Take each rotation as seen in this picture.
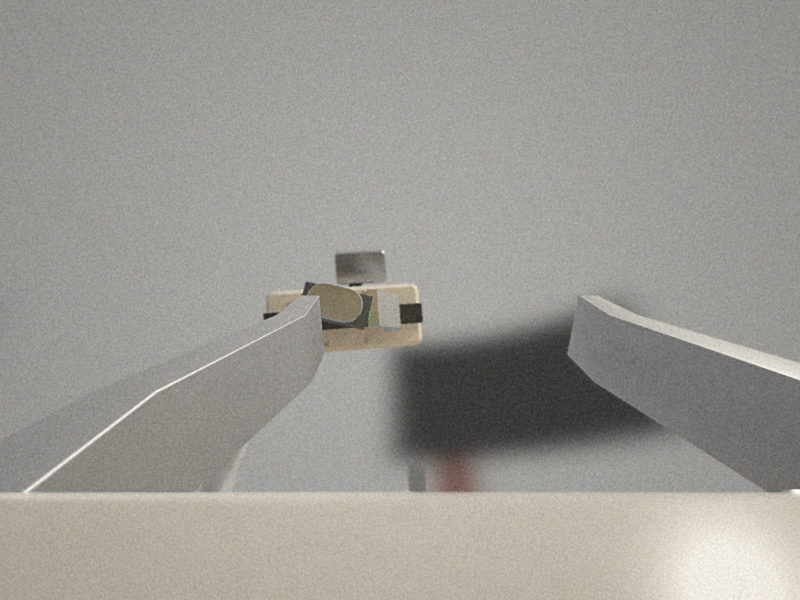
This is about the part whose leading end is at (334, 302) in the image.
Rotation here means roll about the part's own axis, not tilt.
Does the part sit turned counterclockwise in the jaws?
no
